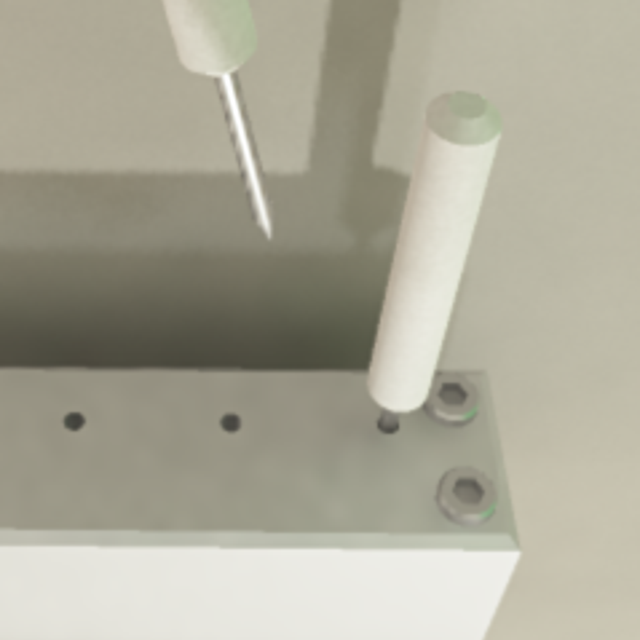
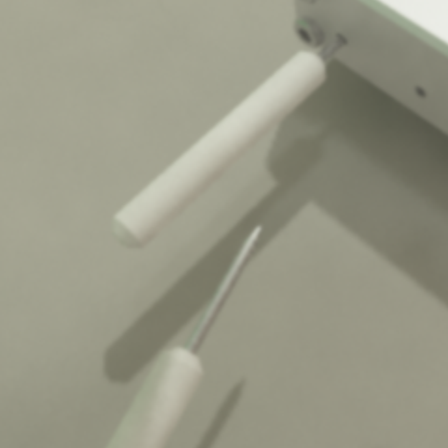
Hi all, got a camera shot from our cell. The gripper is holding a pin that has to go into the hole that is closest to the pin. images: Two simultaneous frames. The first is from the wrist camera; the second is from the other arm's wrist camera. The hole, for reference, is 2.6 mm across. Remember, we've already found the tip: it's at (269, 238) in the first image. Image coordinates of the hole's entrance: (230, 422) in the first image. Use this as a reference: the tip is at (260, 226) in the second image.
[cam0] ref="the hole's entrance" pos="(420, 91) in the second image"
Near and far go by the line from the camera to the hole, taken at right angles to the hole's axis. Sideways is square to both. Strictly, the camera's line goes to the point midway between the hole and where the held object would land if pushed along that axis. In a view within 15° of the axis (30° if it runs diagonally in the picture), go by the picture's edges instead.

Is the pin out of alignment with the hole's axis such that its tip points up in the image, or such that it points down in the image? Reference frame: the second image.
up

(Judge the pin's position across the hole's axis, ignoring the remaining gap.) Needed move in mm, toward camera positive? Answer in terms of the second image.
-2 mm

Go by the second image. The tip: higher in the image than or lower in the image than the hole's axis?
higher

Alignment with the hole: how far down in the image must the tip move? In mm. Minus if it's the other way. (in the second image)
3
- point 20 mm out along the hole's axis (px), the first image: (239, 322)
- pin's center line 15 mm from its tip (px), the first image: (238, 120)
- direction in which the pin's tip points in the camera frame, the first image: [0.25, 0.72, 0.64]
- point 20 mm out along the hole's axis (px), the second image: (344, 167)
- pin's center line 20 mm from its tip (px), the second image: (194, 343)
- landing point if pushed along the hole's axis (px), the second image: (412, 76)
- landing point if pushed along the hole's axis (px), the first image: (247, 443)

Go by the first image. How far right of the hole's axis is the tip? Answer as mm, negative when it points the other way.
2

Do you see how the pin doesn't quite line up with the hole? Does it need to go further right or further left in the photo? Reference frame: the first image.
It needs to go further left.

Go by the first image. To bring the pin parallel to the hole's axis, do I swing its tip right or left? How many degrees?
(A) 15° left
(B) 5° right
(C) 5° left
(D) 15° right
A

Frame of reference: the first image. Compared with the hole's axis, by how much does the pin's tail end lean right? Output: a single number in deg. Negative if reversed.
-15
